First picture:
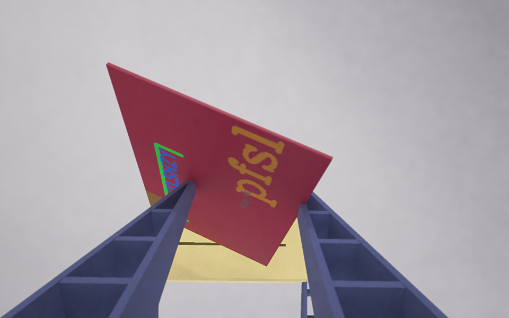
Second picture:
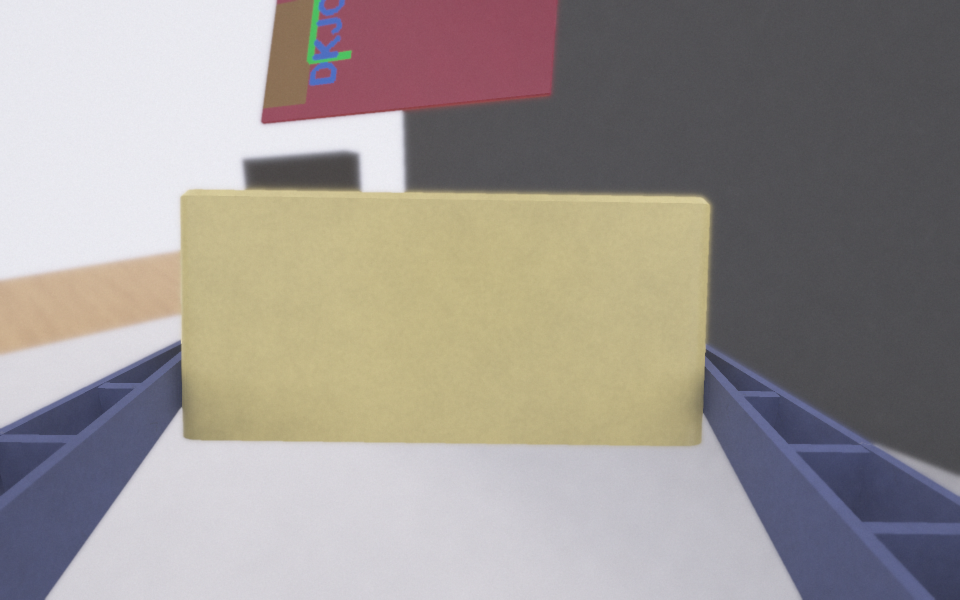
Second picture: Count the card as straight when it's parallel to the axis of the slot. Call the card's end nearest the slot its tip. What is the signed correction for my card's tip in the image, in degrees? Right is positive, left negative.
5°
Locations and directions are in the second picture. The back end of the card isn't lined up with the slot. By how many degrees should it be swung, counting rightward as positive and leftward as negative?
-5°
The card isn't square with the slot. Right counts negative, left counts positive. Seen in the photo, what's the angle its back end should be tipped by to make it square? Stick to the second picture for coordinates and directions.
5°
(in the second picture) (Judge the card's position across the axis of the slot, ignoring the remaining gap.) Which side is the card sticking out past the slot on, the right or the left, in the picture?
left
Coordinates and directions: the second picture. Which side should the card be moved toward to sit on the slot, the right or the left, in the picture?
right
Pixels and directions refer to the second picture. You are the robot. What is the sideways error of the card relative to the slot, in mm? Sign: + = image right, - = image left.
-8 mm
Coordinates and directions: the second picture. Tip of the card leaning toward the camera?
Yes
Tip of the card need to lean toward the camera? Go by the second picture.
No
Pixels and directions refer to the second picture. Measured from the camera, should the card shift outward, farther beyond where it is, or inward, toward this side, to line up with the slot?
Inward
